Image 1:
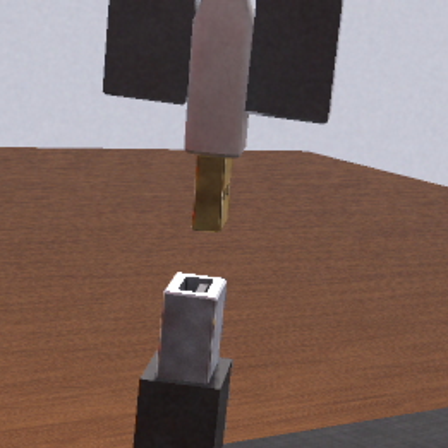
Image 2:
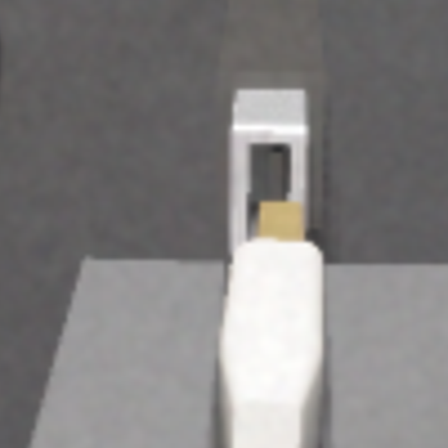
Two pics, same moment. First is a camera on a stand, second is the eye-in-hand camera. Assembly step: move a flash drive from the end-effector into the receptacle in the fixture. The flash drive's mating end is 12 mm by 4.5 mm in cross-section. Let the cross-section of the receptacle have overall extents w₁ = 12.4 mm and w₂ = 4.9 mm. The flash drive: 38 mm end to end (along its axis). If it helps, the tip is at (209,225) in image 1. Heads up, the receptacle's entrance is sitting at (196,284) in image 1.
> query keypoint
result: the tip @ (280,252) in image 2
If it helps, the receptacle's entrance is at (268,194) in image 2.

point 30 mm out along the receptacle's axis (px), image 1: (214,100)
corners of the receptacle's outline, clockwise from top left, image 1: (185,275), (214,279), (206,293), (176,289)
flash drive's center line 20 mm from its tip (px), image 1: (219,100)
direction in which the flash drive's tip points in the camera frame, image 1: [-0.11, 0.94, 0.31]
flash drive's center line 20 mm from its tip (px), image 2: (274,341)
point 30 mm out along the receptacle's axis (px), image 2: (264,312)
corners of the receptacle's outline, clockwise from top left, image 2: (247,143), (291,144), (288,244), (246,243)
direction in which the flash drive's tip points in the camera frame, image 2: [0.10, -0.31, 0.95]
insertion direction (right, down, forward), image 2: [0.07, -0.30, 0.95]
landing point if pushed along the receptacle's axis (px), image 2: (281,215)
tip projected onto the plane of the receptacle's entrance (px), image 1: (203,288)

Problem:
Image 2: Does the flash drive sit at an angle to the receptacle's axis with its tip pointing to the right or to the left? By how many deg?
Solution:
1.4° right

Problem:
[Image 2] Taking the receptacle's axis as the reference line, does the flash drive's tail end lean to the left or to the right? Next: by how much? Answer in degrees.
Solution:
1.4° left

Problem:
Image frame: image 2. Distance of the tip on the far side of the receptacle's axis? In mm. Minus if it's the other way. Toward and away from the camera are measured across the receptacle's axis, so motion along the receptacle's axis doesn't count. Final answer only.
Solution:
2

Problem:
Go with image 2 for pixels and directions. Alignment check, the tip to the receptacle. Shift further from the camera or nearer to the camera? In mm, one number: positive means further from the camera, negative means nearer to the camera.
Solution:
-2

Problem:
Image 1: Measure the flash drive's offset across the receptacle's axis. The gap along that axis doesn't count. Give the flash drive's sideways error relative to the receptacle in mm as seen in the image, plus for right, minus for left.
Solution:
+1 mm

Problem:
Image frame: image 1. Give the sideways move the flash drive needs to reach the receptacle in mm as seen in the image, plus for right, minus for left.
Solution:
-1 mm
